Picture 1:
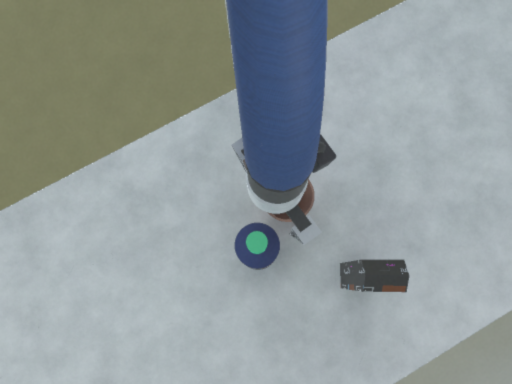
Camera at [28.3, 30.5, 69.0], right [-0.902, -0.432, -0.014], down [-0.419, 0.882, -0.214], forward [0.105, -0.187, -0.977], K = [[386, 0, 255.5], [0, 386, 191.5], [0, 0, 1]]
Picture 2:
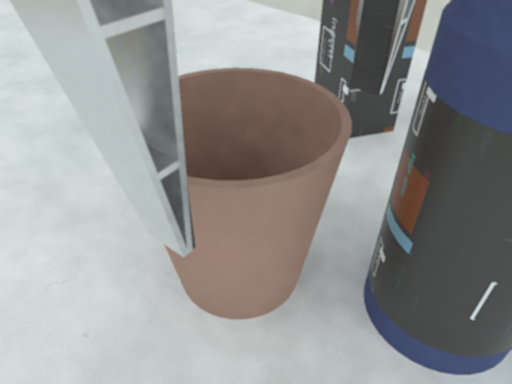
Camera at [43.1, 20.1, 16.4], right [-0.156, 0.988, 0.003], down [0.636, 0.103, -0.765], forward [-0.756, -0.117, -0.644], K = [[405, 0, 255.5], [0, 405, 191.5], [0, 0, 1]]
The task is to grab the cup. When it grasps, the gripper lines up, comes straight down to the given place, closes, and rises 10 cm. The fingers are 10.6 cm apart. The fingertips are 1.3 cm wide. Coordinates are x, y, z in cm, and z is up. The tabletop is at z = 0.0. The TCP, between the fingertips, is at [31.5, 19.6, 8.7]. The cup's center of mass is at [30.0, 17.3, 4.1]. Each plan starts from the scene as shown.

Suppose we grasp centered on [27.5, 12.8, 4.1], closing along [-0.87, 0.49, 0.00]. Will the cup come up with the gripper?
No.

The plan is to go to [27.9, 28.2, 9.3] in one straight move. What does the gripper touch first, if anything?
The bottle

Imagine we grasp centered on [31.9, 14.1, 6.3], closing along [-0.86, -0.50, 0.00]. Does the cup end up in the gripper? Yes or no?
No

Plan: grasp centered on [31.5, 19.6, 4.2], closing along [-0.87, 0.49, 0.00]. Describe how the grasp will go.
It's held firmly, and lifts cleanly.

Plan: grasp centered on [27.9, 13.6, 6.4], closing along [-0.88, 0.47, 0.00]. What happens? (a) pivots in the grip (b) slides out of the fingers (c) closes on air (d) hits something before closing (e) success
b

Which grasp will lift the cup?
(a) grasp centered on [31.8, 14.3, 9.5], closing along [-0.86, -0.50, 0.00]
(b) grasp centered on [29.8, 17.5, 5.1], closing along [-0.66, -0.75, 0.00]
(b)

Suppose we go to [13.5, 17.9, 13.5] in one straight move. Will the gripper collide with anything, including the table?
Yes.

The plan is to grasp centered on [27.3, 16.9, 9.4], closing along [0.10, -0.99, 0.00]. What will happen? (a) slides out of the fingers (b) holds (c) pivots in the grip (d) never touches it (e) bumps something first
d

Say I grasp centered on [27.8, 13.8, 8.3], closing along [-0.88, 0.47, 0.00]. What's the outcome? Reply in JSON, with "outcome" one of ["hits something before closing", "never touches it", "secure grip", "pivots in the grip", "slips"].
{"outcome": "slips"}

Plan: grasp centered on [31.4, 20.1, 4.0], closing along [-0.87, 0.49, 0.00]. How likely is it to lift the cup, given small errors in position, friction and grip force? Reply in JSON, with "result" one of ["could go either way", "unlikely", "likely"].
{"result": "could go either way"}

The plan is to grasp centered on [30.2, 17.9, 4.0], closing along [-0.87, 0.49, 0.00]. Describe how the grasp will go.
It's held firmly, and lifts cleanly.

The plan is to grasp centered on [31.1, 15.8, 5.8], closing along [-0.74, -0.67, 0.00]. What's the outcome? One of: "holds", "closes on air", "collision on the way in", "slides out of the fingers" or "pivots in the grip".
holds
